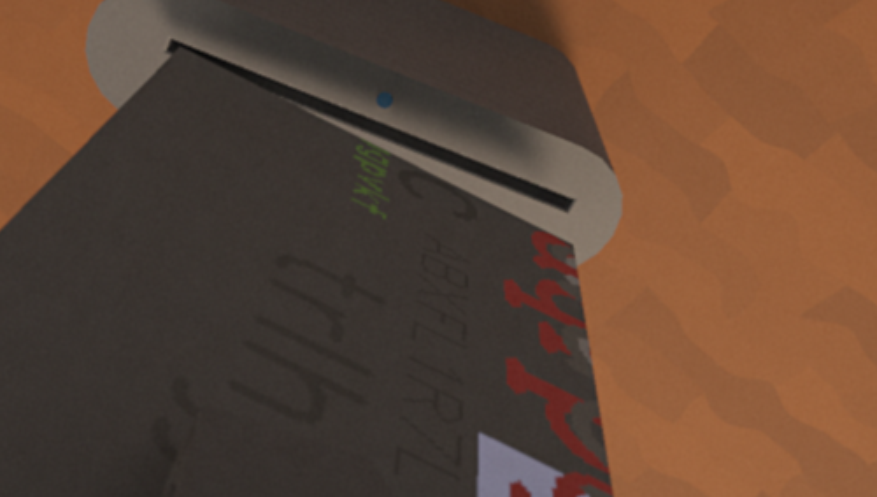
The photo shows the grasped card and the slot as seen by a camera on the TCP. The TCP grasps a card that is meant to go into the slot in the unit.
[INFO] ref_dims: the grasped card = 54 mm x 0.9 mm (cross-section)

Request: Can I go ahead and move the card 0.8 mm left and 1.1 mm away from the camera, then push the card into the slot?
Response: No. That move goes the wrong way. Swing the card's tail end 4° right and 3° away from the camera, pivoting on its tip. Twist it 4° counterclockwise, as seen from its tail end. Shift the card 0.8 mm left and 1.1 mm toward the camera. Then slide it straight in.
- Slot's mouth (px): (372, 126)
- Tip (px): (376, 148)
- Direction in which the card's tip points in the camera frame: [0.18, -0.41, 0.90]
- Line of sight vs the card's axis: 23°
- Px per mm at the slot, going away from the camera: 7.3
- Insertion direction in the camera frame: [0.12, -0.46, 0.88]
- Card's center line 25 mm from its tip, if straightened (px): (365, 253)
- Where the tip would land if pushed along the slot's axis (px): (377, 135)
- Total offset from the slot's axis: 1.4 mm
